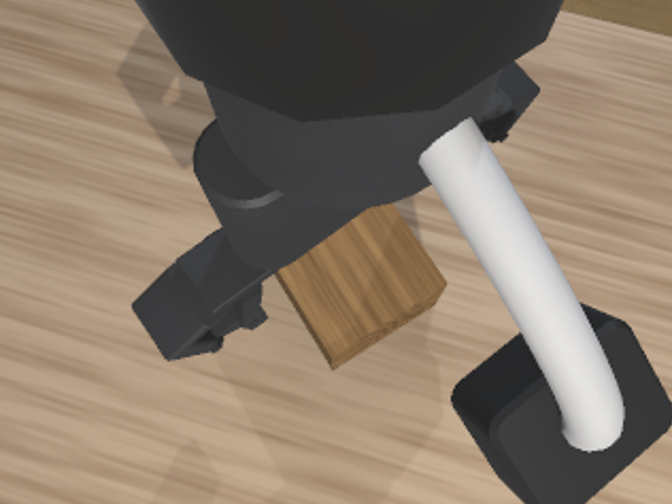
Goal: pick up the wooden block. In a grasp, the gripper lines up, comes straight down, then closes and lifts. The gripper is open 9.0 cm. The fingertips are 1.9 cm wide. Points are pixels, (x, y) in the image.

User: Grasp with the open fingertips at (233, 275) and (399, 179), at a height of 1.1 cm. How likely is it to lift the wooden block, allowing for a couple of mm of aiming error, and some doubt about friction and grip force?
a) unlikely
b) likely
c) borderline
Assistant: b
